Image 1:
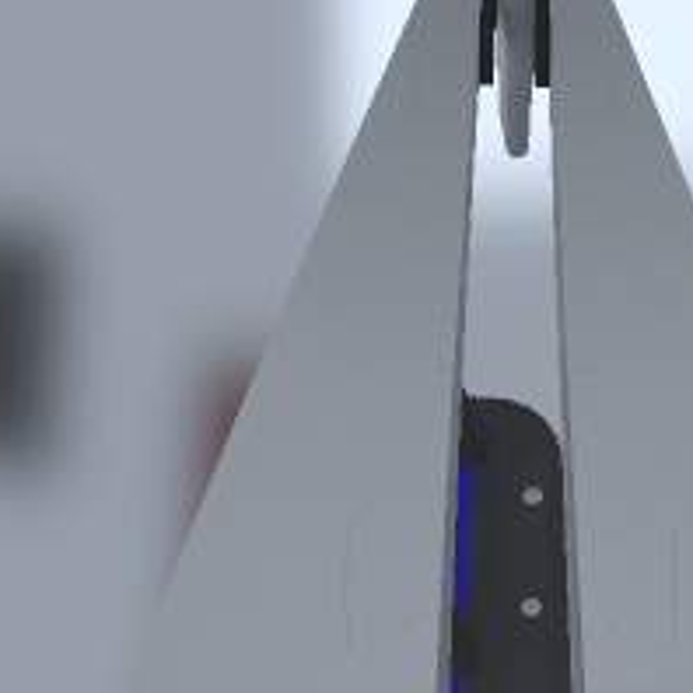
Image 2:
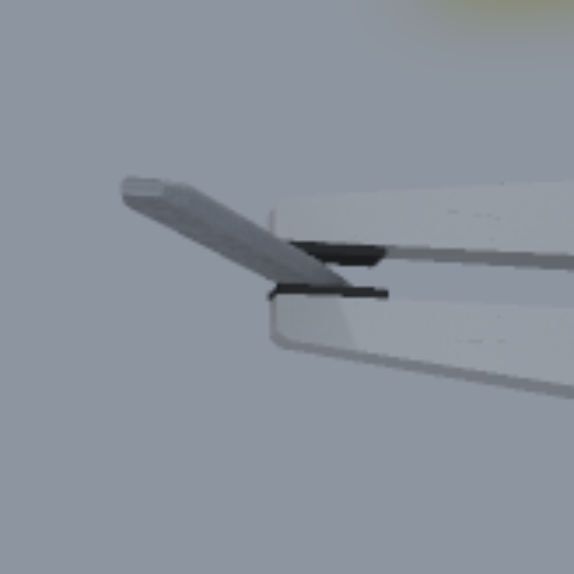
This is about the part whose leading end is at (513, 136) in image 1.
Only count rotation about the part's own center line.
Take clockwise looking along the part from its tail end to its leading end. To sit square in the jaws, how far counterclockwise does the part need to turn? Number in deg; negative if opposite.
-10

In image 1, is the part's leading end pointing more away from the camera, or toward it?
Away

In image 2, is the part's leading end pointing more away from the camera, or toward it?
Toward
